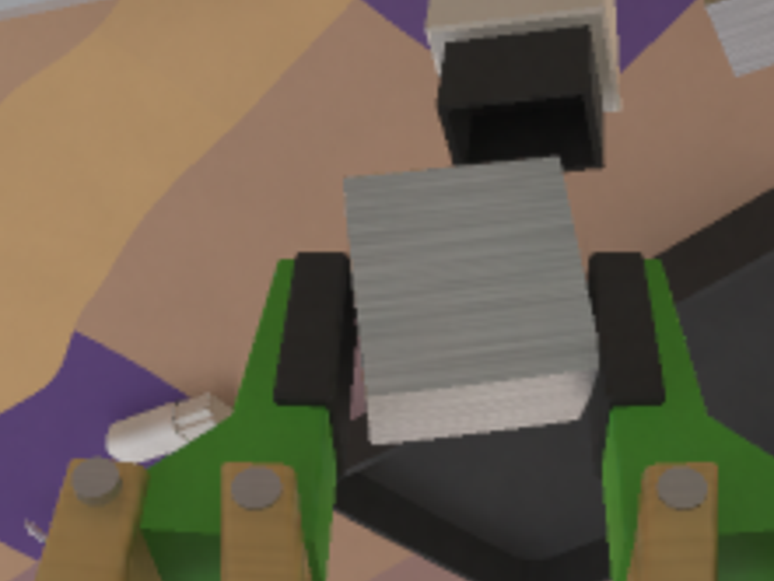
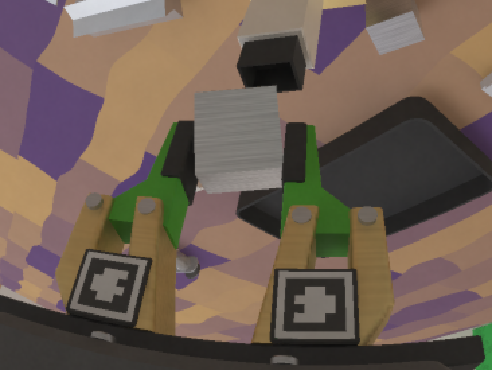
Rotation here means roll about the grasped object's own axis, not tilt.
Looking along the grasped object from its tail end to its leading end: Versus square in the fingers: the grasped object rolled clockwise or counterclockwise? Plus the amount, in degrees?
3.3° clockwise
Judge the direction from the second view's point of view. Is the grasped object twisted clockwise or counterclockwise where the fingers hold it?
clockwise
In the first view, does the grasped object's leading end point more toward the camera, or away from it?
away
